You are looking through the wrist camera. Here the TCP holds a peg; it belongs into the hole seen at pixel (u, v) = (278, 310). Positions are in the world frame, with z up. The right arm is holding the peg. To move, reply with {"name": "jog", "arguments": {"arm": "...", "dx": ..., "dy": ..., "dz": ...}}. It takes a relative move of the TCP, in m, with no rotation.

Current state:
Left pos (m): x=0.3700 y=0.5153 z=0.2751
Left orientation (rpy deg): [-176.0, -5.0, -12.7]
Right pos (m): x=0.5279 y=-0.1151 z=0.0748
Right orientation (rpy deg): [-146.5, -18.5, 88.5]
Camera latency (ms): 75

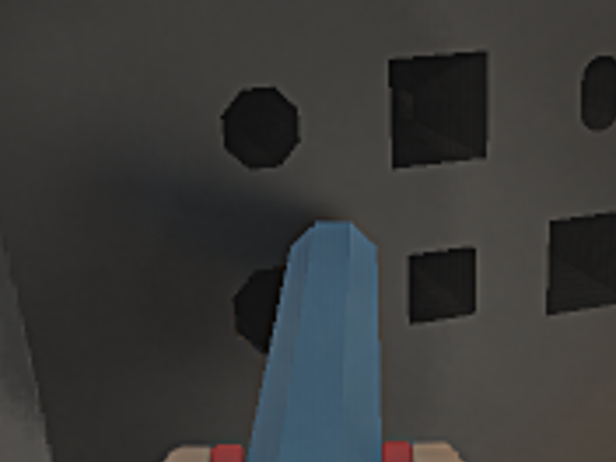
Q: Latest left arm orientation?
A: [-176.0, -5.0, -12.7]
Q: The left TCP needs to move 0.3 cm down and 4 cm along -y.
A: {"name": "jog", "arguments": {"arm": "left", "dx": 0.0000, "dy": -0.0400, "dz": -0.0030}}
